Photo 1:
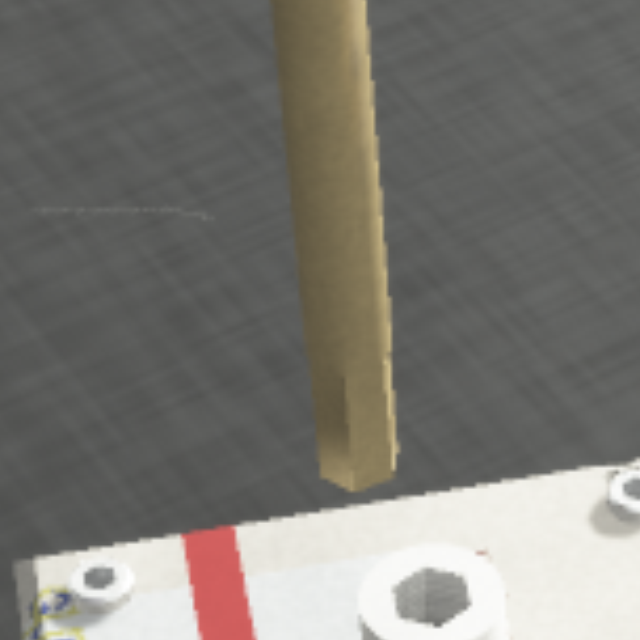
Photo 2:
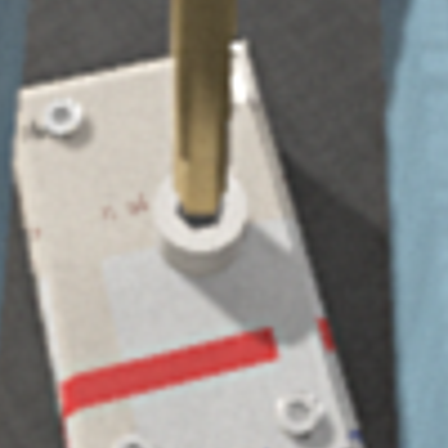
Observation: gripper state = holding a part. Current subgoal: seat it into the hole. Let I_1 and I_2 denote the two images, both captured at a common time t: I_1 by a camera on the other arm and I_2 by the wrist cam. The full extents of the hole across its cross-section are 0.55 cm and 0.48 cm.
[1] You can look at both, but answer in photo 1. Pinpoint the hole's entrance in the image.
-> (431, 596)
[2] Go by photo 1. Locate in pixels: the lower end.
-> (359, 466)
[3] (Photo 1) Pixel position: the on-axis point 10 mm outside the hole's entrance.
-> (423, 484)
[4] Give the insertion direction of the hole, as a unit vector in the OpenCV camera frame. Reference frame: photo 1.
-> [-0.01, 0.74, 0.67]
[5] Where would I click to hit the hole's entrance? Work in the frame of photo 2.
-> (200, 206)
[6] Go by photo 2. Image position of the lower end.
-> (200, 191)
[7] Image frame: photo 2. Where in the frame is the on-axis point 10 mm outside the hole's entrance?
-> (201, 160)
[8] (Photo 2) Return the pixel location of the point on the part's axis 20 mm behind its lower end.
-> (203, 85)
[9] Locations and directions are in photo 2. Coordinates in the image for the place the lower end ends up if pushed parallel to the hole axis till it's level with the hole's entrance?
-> (199, 243)
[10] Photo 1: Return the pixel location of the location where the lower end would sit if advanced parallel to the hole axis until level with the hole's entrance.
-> (370, 595)
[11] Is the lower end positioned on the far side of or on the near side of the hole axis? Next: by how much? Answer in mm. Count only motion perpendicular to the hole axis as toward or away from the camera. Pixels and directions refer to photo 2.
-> 3.9 mm to the near side
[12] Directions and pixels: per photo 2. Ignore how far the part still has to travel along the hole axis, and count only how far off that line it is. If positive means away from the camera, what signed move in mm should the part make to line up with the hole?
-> +3.9 mm
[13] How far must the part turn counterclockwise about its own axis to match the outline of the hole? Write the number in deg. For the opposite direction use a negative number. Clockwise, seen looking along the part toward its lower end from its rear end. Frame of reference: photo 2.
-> 15
